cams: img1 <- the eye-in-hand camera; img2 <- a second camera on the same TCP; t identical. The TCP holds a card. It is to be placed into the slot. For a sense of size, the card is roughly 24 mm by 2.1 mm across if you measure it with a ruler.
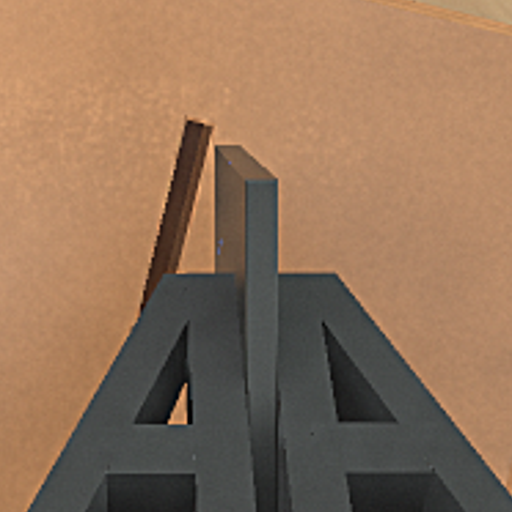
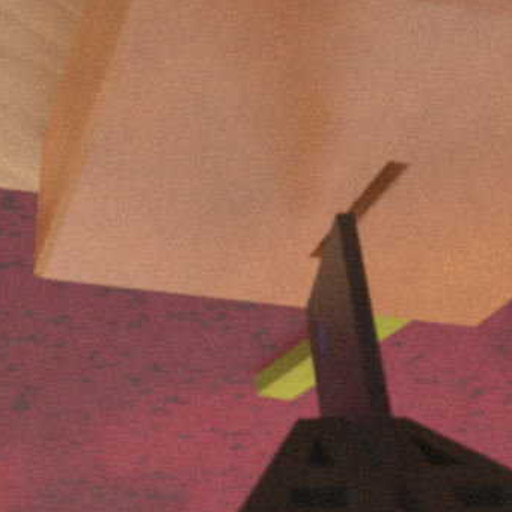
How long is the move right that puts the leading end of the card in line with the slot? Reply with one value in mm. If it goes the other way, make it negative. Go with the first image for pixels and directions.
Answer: -4.8
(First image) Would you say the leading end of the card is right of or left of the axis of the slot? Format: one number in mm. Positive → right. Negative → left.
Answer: +4.8
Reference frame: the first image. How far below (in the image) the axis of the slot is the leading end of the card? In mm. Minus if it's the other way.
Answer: +1.7
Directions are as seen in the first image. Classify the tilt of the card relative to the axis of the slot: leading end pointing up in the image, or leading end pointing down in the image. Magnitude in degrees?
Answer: 1° up
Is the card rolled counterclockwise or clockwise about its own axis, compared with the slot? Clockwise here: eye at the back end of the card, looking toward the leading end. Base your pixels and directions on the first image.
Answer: counterclockwise
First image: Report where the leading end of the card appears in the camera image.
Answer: (227, 282)
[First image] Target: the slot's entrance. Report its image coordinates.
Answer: (168, 251)
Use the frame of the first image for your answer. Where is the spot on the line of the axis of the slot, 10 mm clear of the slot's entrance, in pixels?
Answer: (172, 266)
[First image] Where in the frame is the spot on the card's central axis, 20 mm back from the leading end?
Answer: (246, 330)
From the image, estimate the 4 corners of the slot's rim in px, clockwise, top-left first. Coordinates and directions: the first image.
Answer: (186, 119), (213, 126), (149, 381), (123, 375)
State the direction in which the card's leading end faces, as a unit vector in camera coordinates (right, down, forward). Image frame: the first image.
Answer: [0.00, -0.07, 1.00]
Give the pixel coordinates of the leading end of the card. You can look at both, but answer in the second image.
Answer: (327, 263)
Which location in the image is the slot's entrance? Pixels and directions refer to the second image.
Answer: (355, 215)
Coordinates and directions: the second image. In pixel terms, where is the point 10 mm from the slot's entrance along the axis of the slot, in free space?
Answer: (366, 286)
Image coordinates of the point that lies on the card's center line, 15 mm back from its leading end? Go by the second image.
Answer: (346, 381)
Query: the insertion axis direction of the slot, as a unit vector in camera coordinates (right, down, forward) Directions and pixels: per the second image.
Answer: [0.01, -0.81, 0.58]
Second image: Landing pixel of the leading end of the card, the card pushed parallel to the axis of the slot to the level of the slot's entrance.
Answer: (319, 208)
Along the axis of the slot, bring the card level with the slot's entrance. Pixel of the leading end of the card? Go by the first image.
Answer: (220, 269)
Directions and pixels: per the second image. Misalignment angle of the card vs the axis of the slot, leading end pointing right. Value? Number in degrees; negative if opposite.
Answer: -1
